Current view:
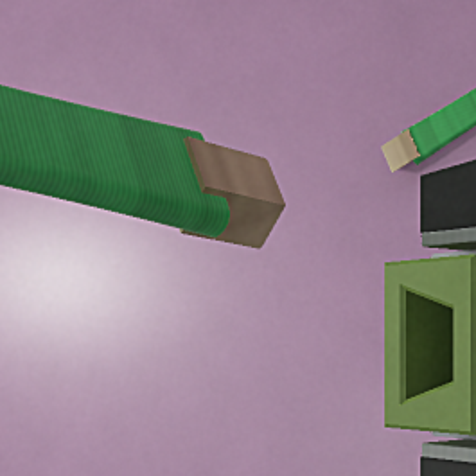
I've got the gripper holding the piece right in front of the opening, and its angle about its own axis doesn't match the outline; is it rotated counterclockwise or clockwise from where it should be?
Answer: It's rotated 32° counterclockwise from where it should be.
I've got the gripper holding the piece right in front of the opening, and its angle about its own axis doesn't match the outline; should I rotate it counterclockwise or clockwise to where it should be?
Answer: Rotate it 32° clockwise.
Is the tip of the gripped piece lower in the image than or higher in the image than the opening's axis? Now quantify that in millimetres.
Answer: higher, 14.2 mm
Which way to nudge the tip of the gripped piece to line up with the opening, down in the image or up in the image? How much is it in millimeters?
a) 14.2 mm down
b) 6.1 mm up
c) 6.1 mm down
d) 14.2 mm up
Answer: a
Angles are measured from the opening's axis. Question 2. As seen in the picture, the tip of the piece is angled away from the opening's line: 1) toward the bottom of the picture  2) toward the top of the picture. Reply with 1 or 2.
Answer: 1
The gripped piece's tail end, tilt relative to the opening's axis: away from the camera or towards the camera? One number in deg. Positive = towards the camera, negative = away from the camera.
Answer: 1
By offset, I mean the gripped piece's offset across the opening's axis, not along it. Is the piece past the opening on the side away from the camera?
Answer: Yes
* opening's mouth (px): [425, 344]
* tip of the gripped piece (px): [262, 197]
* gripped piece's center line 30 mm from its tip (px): [15, 137]
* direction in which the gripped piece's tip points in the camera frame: [0.79, 0.09, 0.61]
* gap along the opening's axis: 7.3 mm
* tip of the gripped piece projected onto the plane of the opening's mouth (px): [312, 203]
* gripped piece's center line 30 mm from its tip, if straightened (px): [9, 167]
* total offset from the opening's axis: 23.0 mm
